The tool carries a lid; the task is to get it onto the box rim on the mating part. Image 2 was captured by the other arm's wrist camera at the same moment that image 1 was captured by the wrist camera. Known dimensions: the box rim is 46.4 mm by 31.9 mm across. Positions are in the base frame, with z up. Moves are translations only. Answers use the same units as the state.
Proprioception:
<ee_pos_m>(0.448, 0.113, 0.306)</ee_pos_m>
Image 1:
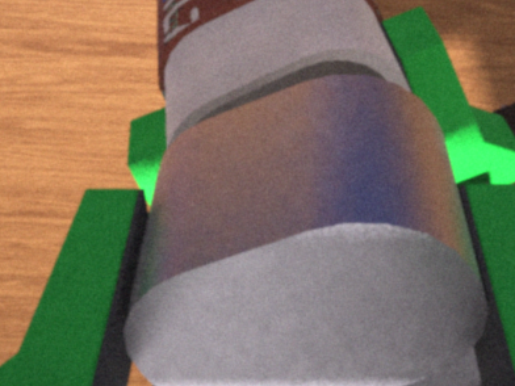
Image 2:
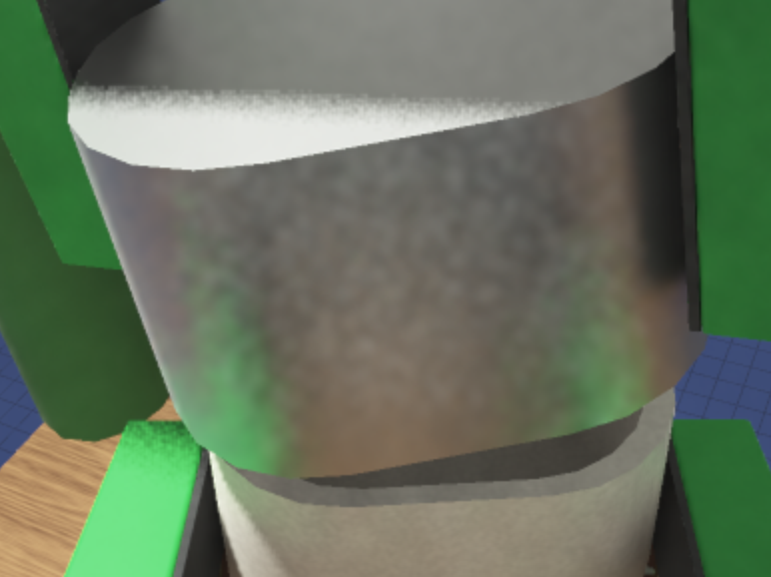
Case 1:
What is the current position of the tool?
(0.448, 0.113, 0.306)

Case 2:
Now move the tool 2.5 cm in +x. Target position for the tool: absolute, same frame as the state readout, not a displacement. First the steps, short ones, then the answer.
Now at (0.448, 0.113, 0.306)
Move by (0.025, 0.000, 0.000)
x: 0.448 + 0.025 = 0.473
y: 0.113 + 0.000 = 0.113
z: 0.306 + 0.000 = 0.306
Answer: (0.473, 0.113, 0.306)
